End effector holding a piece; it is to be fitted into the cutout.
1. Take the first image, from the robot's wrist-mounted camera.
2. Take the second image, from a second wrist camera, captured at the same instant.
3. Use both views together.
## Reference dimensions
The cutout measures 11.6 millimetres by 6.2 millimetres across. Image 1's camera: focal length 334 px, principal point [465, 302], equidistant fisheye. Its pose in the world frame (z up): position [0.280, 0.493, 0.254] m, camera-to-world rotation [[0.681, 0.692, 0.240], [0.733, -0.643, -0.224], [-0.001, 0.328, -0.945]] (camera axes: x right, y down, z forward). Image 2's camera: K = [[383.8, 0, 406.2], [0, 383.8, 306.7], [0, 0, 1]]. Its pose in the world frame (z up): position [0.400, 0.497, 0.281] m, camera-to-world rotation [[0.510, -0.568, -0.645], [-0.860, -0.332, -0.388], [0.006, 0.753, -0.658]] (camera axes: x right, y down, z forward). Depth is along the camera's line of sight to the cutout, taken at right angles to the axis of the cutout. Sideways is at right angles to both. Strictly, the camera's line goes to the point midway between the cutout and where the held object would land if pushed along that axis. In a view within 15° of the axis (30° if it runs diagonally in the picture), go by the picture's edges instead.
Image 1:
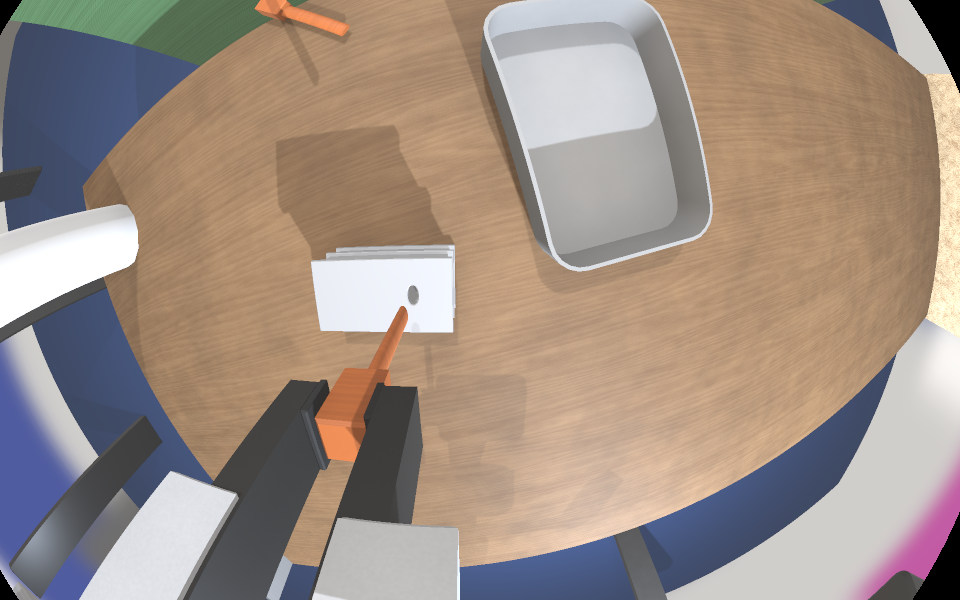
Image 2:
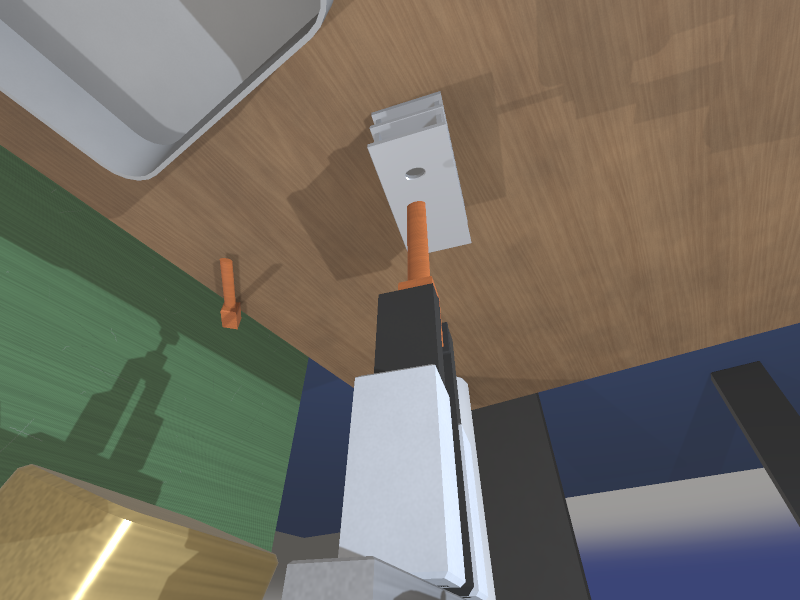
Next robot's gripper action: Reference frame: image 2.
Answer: It's lined up and straight, so slide it straight in.

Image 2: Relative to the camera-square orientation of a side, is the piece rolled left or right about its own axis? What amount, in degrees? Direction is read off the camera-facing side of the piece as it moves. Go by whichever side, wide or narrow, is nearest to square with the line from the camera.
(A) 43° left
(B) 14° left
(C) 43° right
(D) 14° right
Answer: B
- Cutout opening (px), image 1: [412, 295]
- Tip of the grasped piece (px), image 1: [403, 315]
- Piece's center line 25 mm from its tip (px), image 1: [392, 337]
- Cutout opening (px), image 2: [415, 173]
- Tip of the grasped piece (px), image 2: [416, 205]
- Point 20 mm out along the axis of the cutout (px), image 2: [415, 192]
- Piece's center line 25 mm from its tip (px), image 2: [417, 235]
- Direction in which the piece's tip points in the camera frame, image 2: [-0.01, -0.75, 0.66]
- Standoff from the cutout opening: 32.3 mm
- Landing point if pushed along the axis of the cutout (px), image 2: [414, 173]
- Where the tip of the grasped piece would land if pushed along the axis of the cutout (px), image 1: [413, 295]
